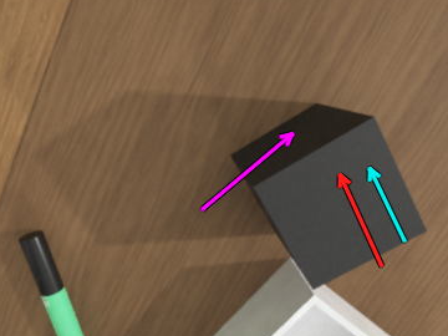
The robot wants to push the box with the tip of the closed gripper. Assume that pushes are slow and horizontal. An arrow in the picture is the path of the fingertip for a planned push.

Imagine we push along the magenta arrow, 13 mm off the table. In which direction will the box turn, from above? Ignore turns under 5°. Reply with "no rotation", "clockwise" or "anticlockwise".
clockwise
